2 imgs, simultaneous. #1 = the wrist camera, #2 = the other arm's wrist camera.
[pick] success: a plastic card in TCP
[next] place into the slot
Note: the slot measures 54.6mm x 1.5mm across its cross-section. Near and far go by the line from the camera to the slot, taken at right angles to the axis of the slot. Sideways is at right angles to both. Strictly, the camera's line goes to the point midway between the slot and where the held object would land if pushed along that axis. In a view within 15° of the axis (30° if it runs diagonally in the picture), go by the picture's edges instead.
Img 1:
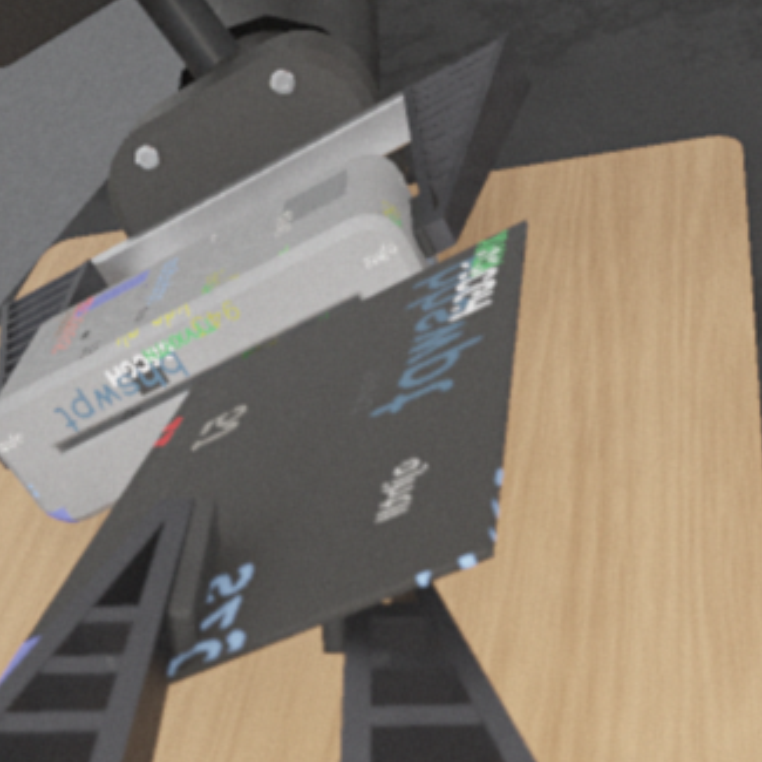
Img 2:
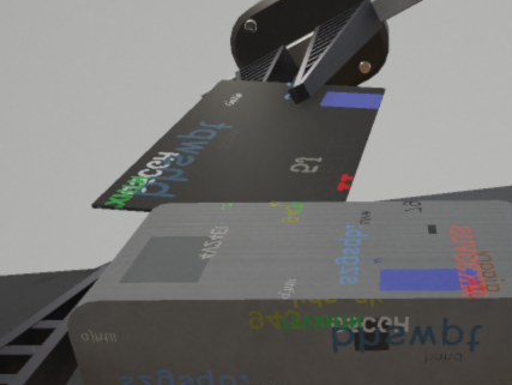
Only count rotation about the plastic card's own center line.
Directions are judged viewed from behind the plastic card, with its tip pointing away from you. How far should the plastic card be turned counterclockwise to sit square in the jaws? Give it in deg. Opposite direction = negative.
-28
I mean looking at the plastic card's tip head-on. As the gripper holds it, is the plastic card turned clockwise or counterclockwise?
Clockwise
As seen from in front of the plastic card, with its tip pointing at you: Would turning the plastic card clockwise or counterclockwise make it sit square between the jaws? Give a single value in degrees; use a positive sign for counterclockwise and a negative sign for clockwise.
28
